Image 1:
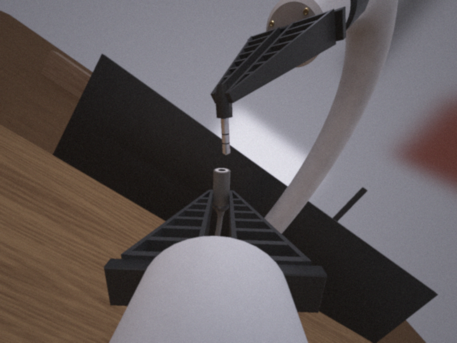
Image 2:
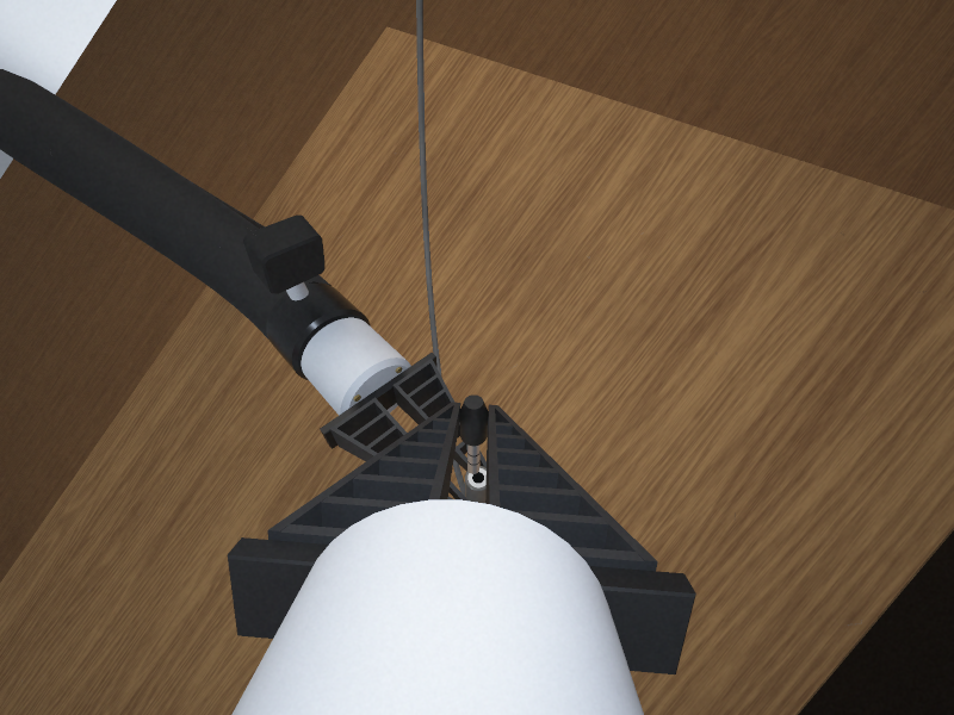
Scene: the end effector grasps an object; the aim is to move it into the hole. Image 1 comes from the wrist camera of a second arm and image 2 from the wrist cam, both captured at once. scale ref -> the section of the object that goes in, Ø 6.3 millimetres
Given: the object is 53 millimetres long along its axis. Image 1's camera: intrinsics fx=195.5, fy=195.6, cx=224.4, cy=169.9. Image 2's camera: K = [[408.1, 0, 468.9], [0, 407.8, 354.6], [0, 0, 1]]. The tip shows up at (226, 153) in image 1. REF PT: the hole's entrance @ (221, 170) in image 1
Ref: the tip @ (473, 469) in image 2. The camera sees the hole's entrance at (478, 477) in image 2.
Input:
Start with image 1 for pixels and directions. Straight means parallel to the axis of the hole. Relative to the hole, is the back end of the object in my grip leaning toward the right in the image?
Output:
No

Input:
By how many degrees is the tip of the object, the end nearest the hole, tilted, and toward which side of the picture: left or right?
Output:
5.0° to the right

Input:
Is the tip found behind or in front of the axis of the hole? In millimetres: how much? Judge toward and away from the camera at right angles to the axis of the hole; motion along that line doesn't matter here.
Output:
In front, 0.7 mm

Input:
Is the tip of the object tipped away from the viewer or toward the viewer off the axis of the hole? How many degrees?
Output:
Away, 6.1°

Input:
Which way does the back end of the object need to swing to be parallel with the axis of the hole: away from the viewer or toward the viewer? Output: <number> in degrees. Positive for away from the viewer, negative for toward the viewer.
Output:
+6.1
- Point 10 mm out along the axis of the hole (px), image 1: (222, 158)
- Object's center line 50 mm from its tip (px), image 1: (223, 89)
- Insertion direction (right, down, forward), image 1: [-0.04, 0.96, 0.29]
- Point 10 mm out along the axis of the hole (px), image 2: (478, 470)
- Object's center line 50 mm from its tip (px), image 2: (473, 407)
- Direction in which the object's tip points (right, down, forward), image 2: [0.00, 0.74, 0.68]
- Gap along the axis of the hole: 14.7 mm
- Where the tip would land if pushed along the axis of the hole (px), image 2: (473, 480)
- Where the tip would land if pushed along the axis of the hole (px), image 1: (225, 170)

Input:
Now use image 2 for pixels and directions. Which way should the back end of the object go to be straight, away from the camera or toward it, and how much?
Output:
Toward the camera, 7.8 degrees.

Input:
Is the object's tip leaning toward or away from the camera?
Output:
It's leaning toward the camera.
